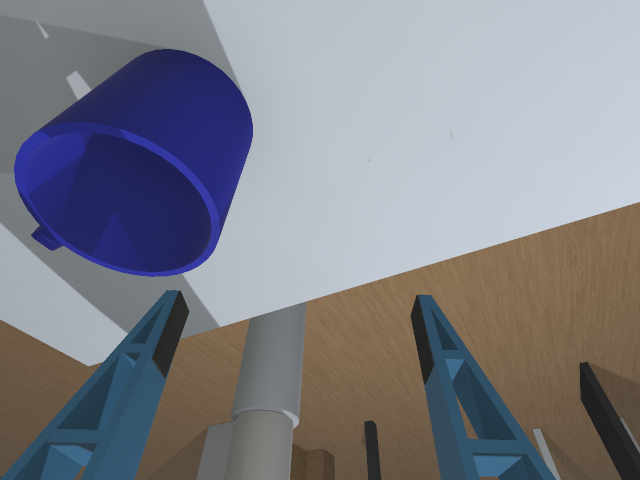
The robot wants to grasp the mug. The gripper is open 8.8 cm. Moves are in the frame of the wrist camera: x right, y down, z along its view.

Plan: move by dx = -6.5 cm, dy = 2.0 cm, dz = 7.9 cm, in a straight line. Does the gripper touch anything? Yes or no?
No

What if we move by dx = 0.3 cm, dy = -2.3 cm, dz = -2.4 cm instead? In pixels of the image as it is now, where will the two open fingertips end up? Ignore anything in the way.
(165, 242) and (441, 246)

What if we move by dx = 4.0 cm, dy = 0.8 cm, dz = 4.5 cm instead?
(295, 301) and (467, 304)
